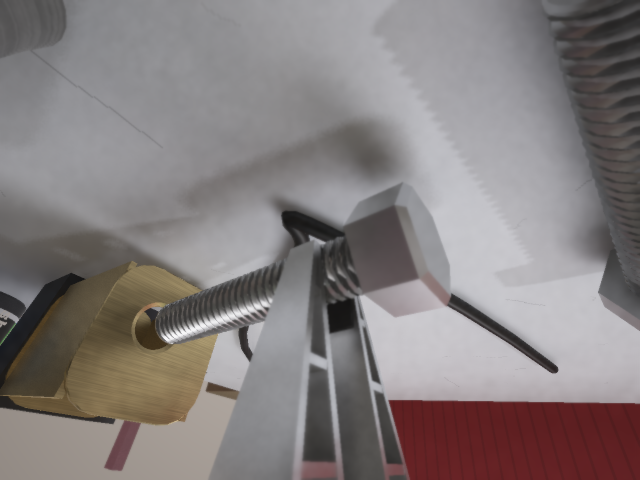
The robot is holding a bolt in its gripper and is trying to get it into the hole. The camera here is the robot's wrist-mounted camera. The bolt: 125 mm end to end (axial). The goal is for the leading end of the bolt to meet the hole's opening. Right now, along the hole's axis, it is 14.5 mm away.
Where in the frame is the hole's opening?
(157, 327)
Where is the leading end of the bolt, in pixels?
(174, 323)
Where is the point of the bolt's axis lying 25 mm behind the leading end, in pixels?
(205, 313)
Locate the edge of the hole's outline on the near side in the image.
(136, 331)
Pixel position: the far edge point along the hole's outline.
(177, 324)
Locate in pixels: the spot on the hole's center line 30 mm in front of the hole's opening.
(194, 321)
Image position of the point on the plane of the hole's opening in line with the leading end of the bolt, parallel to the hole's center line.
(157, 326)
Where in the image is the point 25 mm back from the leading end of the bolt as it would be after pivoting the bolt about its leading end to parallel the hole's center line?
(207, 317)
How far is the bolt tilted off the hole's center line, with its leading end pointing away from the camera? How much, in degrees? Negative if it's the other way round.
1.8
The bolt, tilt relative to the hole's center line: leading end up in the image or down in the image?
Down
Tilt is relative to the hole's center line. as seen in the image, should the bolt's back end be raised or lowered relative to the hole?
it should be lowered.
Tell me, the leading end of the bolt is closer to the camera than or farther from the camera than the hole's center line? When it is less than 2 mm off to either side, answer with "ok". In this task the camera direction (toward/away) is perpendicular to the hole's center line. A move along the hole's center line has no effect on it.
ok
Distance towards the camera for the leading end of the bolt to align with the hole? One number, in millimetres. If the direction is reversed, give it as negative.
-0.2
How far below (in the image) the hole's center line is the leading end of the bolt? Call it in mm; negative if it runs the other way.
-0.5
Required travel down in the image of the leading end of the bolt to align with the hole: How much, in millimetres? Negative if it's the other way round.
0.5
